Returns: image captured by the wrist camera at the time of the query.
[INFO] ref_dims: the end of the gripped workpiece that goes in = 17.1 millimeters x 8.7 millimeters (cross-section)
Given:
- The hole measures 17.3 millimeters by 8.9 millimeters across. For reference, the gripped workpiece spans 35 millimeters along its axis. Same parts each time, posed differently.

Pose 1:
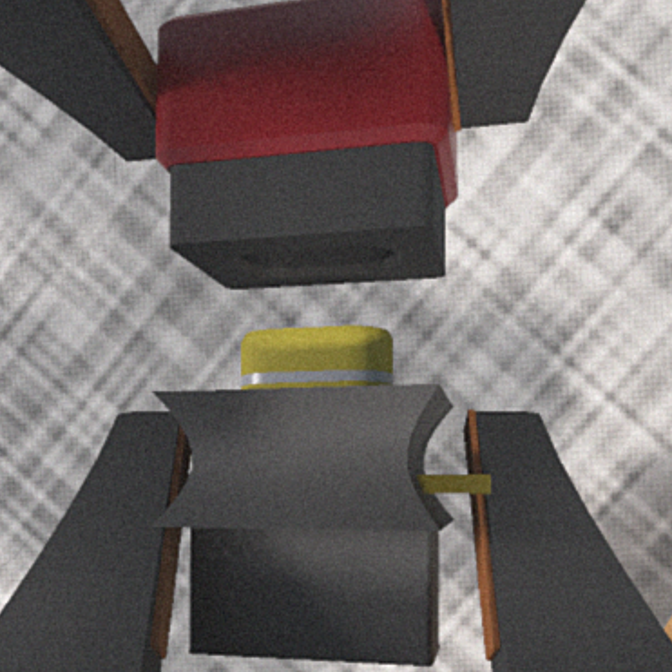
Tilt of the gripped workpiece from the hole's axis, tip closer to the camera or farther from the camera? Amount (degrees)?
0 deg
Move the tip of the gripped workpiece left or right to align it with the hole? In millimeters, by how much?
Left, 0.1 mm
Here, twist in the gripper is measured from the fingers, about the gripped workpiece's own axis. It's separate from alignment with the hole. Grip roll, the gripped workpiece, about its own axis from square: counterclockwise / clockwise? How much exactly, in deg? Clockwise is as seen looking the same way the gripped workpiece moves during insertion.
Counterclockwise, 12 deg
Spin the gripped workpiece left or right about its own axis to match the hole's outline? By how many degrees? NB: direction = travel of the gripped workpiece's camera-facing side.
0 deg
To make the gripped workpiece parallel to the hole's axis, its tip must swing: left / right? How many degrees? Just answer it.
0 deg
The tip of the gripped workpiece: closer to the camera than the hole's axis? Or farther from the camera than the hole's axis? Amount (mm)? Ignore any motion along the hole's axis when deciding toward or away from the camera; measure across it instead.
0.0 mm
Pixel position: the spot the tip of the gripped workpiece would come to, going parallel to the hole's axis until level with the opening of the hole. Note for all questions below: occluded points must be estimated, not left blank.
[316, 262]
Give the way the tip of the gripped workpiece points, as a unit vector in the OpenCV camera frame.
[0.00, -1.00, 0.05]
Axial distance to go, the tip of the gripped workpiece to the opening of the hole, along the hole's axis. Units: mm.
8.1 mm

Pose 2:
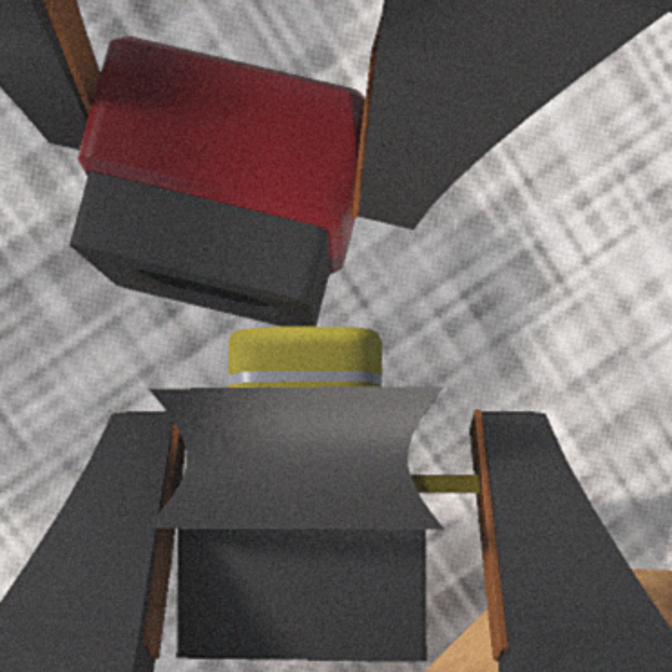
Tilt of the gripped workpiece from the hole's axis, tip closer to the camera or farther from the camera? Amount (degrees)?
Farther, 3 deg
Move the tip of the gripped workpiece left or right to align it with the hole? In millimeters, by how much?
Left, 12.6 mm
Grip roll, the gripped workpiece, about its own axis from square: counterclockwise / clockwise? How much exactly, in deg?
Counterclockwise, 2 deg
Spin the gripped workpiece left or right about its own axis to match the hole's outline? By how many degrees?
Right, 2 deg
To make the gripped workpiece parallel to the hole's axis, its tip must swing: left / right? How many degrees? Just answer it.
Right, 14 deg
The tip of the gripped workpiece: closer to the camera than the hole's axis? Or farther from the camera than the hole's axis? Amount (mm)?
Closer, 9.8 mm
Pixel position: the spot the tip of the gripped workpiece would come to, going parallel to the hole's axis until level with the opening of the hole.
[312, 306]
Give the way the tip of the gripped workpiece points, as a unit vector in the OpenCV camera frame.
[0.00, -1.00, 0.05]
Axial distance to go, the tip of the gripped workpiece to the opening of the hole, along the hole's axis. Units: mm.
3.3 mm

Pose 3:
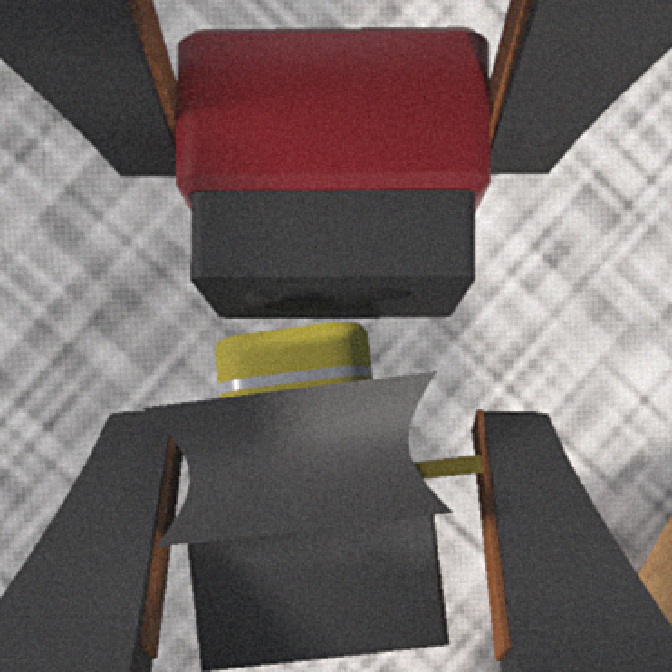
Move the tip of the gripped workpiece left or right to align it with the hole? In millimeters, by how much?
Right, 4.8 mm
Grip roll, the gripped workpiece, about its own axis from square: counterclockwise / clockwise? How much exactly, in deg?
Counterclockwise, 1 deg
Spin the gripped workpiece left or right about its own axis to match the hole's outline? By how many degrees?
Right, 1 deg
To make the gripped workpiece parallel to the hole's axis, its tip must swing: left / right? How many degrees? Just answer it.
Right, 7 deg
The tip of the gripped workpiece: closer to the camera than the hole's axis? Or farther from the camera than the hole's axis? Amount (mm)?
Farther, 3.0 mm
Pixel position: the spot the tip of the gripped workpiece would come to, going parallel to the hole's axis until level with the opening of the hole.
[290, 305]
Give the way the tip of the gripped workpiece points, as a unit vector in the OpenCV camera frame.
[-0.12, -0.99, 0.04]
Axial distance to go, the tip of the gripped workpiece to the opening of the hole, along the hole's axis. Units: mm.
3.3 mm

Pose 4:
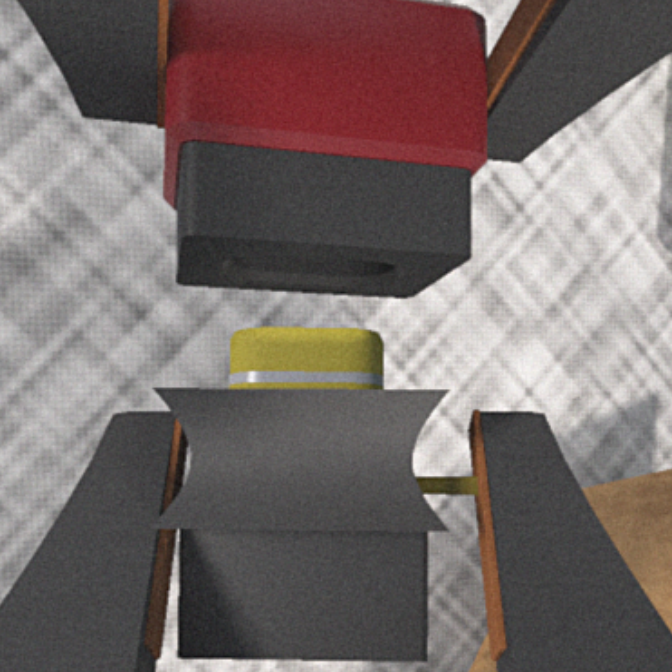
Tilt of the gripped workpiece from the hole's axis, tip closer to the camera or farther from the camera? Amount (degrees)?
0 deg
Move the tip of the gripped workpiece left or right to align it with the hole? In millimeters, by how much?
Right, 0.7 mm
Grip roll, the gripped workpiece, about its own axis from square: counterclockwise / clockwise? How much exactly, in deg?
0 deg
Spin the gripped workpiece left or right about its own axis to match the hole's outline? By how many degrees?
Right, 14 deg
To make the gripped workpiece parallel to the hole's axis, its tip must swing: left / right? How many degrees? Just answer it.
0 deg
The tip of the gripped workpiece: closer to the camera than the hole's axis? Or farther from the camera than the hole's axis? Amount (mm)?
Farther, 6.0 mm
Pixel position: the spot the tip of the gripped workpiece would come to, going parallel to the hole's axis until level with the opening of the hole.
[307, 285]
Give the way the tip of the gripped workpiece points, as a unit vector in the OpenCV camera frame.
[0.01, -1.00, 0.04]
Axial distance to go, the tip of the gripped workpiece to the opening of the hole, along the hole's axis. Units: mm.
5.5 mm

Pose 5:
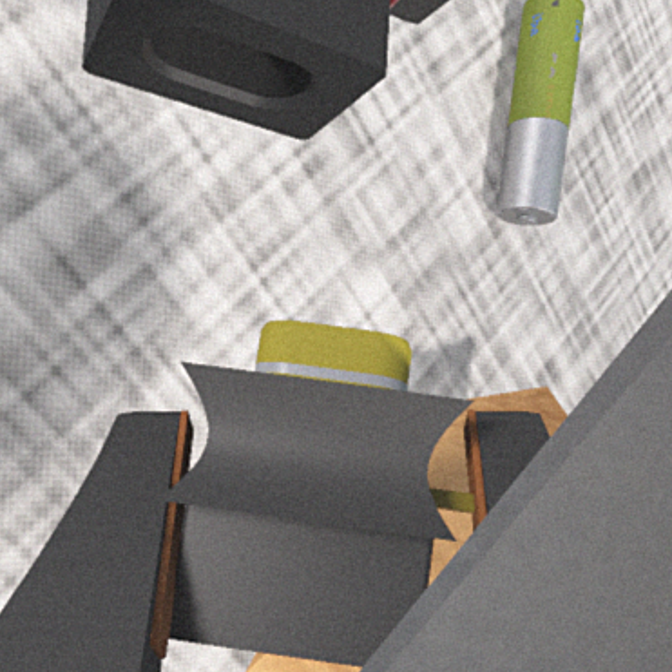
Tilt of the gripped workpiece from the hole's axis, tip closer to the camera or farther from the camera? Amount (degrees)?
Farther, 1 deg
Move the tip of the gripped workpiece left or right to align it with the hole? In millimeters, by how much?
Left, 13.0 mm
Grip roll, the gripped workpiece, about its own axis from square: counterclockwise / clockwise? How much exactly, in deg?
0 deg
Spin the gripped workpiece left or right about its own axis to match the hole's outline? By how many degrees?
Right, 31 deg
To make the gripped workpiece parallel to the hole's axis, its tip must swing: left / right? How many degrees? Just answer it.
Left, 5 deg
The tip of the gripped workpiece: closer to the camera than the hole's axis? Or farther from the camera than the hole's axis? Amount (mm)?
Farther, 5.8 mm
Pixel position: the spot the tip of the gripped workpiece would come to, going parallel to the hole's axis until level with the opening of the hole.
[349, 110]
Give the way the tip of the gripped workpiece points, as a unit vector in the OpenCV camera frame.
[0.14, -0.99, 0.10]
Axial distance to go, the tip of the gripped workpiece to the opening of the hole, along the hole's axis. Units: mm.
26.0 mm

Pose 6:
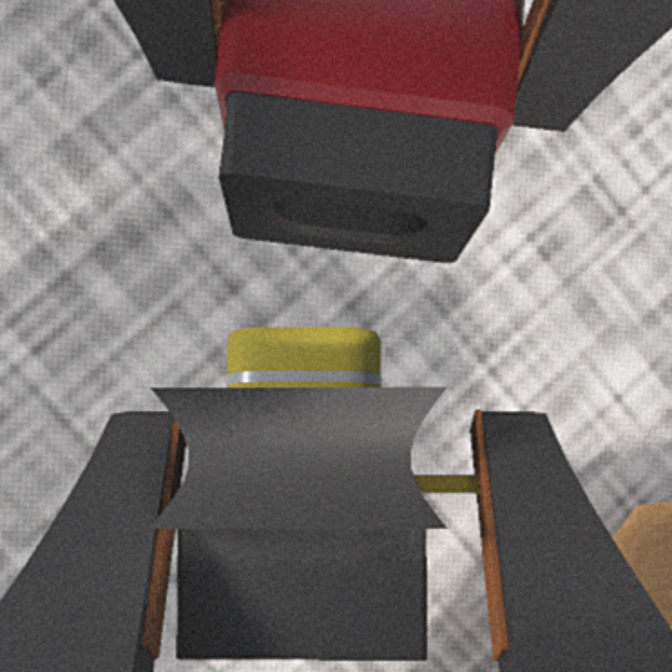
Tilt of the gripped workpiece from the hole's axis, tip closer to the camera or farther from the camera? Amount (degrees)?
Closer, 1 deg
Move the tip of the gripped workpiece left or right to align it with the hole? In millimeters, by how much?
Right, 3.6 mm
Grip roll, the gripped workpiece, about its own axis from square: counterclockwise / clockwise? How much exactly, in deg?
0 deg
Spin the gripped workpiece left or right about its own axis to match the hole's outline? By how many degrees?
Right, 3 deg
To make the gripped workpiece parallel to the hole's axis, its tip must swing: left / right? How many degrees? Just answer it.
Right, 6 deg
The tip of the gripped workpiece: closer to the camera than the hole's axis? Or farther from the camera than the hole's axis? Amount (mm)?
Farther, 0.9 mm
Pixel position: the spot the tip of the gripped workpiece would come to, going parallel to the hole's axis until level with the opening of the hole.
[317, 222]
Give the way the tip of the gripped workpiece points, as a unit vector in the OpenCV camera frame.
[0.00, -1.00, 0.05]
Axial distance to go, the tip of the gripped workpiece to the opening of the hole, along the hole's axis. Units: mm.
12.9 mm

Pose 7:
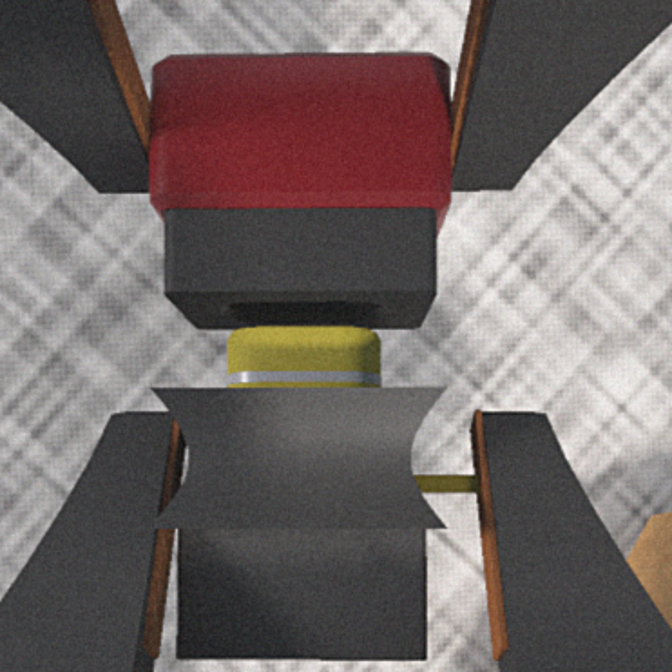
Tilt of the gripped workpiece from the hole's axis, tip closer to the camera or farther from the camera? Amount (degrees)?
0 deg
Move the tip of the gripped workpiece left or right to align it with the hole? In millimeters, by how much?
0.0 mm
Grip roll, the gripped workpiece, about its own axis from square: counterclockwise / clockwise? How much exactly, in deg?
0 deg
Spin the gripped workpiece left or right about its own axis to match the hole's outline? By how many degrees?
0 deg
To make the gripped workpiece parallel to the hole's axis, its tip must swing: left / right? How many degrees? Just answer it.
0 deg
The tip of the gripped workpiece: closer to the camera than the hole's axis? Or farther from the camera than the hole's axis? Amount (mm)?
0.0 mm
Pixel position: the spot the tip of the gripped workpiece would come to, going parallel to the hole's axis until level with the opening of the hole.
[304, 312]
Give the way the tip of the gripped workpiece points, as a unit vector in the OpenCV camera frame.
[0.00, -1.00, 0.05]
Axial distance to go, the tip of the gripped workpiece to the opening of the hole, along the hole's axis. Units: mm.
2.5 mm

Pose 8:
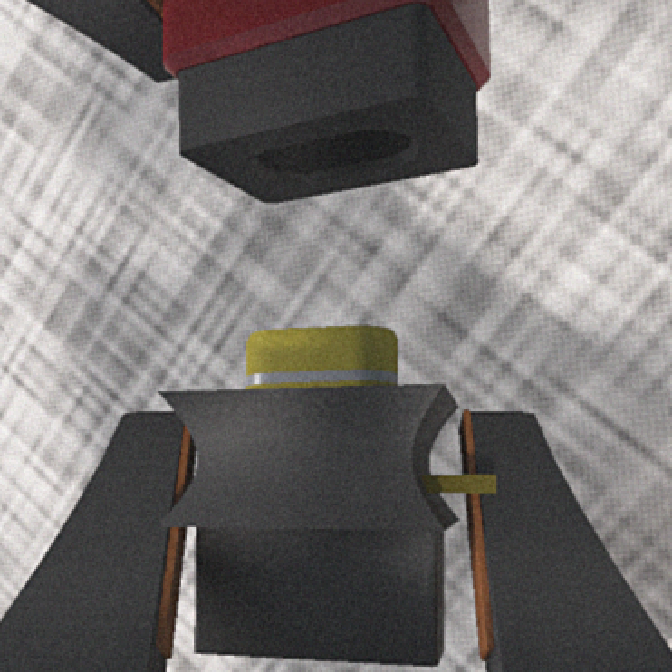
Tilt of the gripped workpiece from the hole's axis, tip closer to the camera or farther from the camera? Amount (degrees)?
Farther, 2 deg
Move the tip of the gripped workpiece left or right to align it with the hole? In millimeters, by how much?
Right, 1.5 mm
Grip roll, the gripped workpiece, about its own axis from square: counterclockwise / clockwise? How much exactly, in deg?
Counterclockwise, 12 deg
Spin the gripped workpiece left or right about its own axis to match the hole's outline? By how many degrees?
Left, 13 deg
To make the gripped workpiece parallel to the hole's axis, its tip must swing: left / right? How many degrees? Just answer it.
Left, 1 deg
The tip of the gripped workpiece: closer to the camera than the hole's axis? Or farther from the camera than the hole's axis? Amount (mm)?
Farther, 2.9 mm
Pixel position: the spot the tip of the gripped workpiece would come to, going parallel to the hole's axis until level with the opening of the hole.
[318, 169]
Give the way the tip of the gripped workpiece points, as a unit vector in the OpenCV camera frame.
[0.00, -1.00, 0.05]
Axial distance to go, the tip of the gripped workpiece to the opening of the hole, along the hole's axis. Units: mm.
18.5 mm
